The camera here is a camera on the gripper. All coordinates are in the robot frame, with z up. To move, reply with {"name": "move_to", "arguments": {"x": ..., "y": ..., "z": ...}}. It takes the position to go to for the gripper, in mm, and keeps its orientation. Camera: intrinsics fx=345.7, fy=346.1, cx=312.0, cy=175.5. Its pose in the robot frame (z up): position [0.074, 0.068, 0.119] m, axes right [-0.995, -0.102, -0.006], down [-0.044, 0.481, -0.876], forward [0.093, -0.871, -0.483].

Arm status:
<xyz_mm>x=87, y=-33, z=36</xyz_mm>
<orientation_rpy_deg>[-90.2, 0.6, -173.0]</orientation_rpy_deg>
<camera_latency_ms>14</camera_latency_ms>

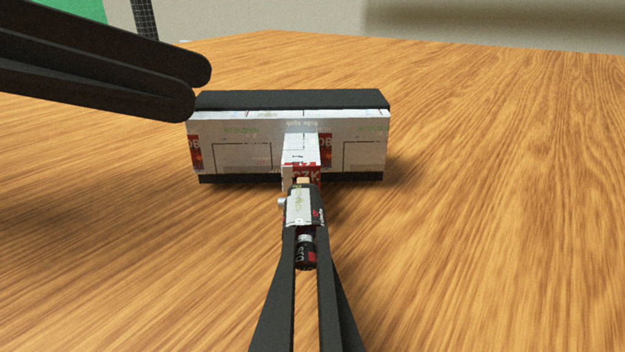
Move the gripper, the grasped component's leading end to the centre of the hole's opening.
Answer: {"name": "move_to", "arguments": {"x": 88, "y": -36, "z": 34}}
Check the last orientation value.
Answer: [-90.2, 0.6, -173.0]
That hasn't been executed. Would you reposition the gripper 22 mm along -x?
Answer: {"name": "move_to", "arguments": {"x": 65, "y": -33, "z": 36}}
